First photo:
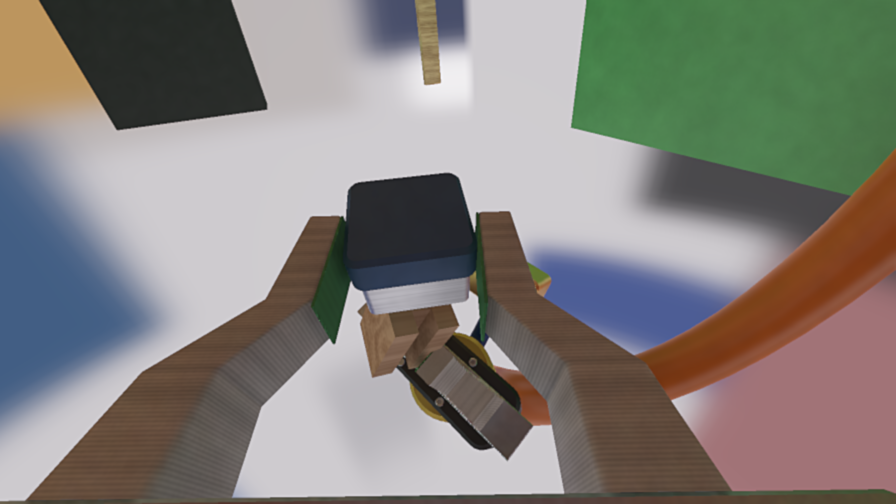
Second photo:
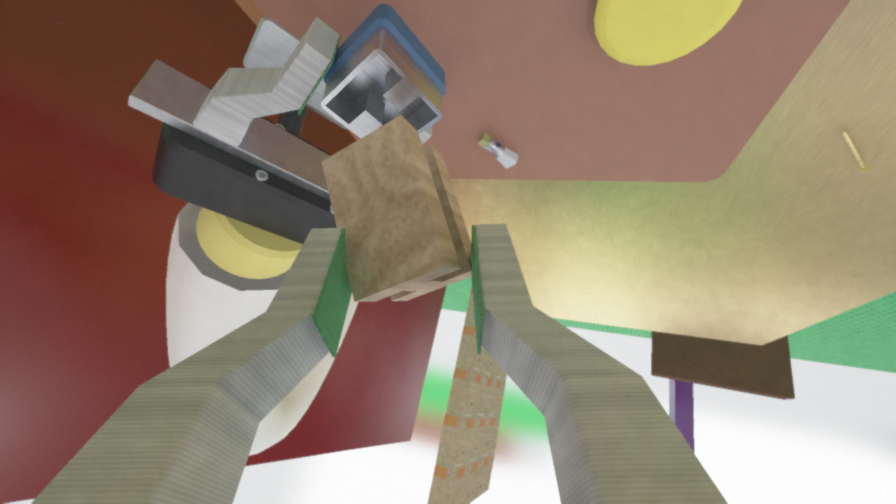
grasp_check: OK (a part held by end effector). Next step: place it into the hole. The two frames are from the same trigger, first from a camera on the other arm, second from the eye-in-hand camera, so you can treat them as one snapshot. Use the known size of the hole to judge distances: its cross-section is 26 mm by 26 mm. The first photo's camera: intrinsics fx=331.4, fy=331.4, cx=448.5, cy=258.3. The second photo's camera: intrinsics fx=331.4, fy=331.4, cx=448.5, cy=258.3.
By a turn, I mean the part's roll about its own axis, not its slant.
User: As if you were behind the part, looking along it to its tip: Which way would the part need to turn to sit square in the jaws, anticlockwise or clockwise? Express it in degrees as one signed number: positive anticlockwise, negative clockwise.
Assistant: -22

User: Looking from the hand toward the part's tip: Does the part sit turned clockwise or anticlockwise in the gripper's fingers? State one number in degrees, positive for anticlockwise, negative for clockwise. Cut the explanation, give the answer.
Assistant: +22

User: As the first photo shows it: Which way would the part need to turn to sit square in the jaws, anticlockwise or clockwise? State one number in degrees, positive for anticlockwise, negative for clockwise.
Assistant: +22

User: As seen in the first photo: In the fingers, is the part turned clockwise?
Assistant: yes
